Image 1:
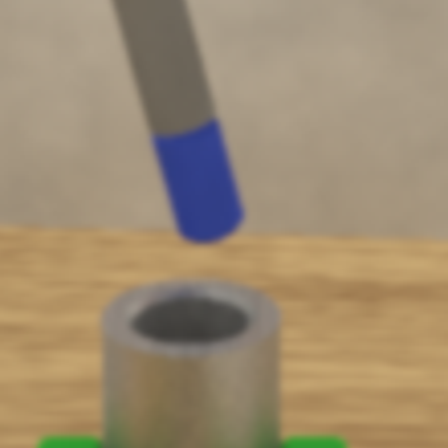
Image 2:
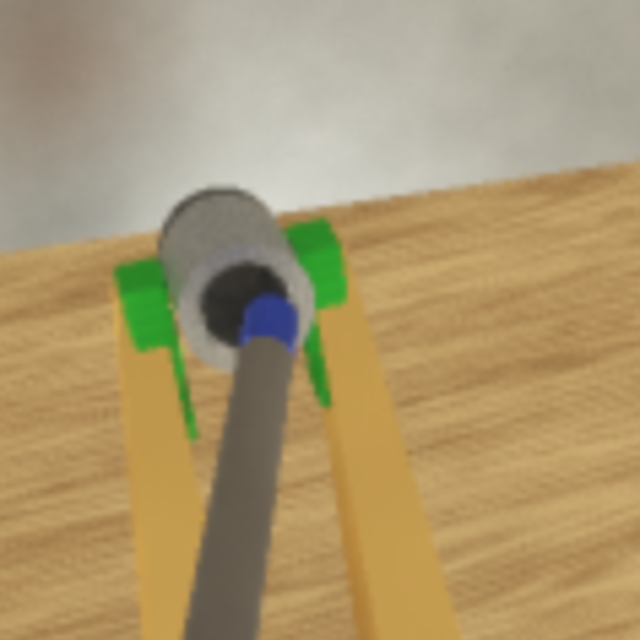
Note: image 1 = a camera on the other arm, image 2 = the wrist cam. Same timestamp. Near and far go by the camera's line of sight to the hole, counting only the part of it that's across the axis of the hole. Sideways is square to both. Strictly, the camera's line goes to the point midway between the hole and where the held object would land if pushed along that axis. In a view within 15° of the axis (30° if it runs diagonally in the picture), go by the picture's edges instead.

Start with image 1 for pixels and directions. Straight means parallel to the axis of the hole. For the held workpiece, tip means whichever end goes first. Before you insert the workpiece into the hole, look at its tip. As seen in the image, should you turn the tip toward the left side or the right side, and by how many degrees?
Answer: The left side, 14 degrees
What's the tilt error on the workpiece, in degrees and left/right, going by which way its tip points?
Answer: 14° right
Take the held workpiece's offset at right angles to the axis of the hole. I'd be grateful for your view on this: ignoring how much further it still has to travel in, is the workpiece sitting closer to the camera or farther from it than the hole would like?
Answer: farther
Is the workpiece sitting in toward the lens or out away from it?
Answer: out
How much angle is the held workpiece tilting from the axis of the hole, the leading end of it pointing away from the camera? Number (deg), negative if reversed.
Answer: +3
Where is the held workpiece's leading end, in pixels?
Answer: [213, 232]
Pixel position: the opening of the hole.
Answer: [191, 314]
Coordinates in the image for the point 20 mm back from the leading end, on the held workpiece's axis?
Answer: [164, 55]
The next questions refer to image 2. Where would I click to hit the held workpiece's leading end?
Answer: [272, 317]
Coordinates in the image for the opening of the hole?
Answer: [247, 309]
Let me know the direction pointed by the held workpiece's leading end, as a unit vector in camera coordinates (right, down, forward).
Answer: [0.07, -0.32, 0.95]
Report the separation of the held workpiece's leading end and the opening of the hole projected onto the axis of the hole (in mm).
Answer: 9 mm
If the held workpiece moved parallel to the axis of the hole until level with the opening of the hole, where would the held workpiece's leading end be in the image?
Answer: [262, 295]
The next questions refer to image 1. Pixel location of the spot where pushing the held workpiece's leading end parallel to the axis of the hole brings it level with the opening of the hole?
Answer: [214, 309]
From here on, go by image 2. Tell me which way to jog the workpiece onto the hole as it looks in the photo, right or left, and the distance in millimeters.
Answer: Left, 3 millimeters
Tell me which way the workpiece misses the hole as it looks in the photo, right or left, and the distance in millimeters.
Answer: Right, 3 millimeters
